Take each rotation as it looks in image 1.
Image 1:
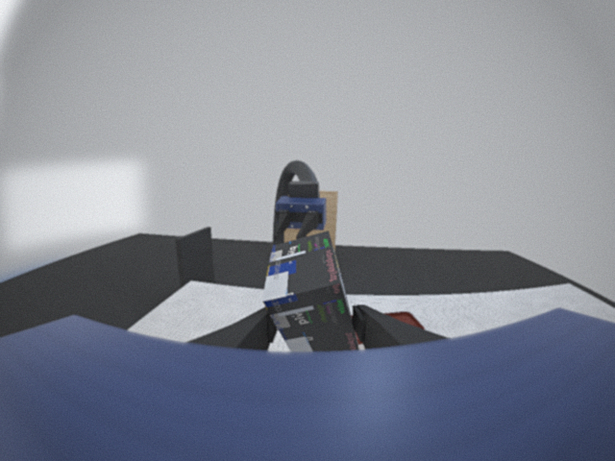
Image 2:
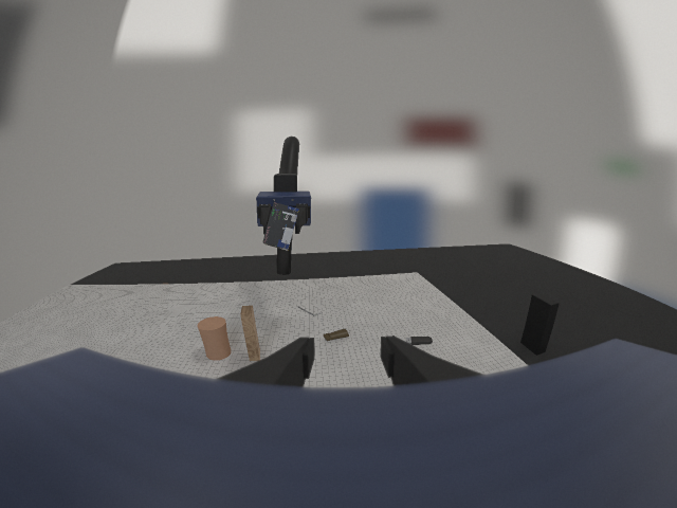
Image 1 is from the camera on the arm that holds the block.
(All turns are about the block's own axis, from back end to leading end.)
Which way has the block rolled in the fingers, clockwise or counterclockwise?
counterclockwise

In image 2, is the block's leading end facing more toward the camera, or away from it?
toward

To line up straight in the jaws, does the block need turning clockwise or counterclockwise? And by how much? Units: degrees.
clockwise, 15°
